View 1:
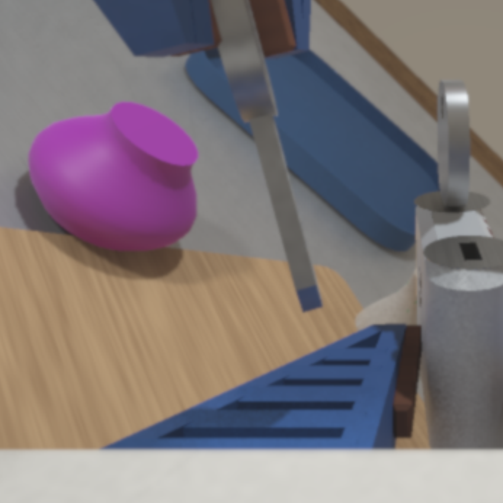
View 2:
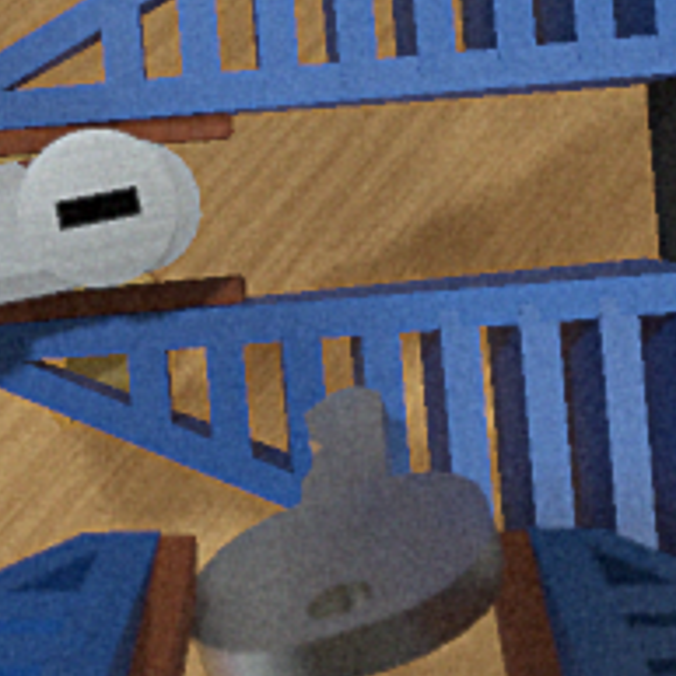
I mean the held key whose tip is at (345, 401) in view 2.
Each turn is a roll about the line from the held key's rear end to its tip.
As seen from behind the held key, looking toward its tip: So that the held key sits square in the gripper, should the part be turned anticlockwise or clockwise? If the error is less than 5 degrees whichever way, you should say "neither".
Clockwise
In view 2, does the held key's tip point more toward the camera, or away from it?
Away
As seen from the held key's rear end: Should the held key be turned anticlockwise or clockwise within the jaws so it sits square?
Clockwise
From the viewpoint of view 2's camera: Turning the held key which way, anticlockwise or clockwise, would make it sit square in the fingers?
Clockwise
